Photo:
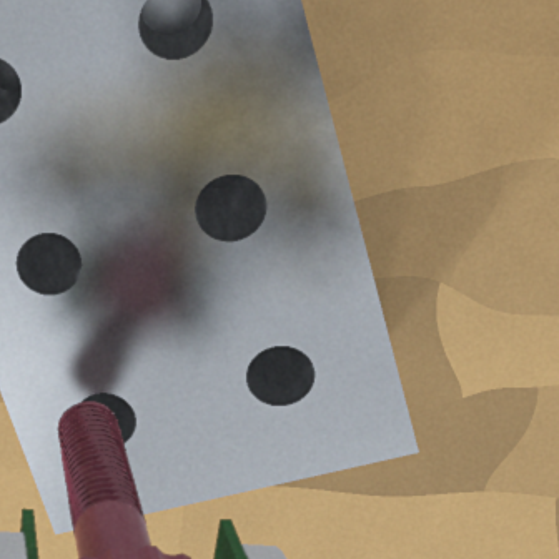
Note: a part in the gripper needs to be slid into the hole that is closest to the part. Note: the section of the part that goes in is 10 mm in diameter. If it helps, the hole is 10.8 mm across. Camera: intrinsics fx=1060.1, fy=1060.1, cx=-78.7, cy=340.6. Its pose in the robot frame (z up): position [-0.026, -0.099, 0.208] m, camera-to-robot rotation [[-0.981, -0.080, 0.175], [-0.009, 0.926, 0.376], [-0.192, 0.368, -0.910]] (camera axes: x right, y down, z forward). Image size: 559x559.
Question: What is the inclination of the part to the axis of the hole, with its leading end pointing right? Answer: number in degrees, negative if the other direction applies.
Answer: -9

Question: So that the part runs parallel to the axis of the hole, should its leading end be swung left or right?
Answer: Right

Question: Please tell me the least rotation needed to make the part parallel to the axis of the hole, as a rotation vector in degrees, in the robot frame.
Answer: [1, 9, 0]

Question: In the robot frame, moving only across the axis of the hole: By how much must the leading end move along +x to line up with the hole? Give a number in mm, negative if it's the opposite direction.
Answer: -2.6

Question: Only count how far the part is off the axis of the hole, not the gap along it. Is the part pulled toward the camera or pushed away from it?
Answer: pulled

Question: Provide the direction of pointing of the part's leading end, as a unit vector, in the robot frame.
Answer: [0.15, -0.02, -0.99]

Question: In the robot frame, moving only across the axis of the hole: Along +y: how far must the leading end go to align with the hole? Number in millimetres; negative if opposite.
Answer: 4.1

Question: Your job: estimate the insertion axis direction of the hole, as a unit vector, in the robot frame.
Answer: [0.00, 0.00, -1.00]

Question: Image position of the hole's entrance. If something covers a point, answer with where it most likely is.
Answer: (104, 421)

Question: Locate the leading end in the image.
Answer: (87, 427)

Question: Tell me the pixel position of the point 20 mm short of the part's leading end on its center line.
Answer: (101, 491)

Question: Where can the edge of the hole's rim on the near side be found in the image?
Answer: (107, 393)

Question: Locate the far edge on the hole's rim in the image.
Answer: (101, 449)

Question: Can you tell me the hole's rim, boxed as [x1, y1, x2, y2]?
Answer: [73, 392, 136, 449]

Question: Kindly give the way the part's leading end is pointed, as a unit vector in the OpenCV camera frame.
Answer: [0.04, -0.39, 0.92]

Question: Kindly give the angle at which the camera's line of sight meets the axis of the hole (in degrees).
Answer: 26

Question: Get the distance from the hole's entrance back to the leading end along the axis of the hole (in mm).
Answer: 11.1

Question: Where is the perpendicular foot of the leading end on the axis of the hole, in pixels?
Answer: (102, 451)

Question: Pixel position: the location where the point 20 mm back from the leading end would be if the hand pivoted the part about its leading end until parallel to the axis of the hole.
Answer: (80, 488)

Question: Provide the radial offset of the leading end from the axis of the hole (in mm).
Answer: 4.8
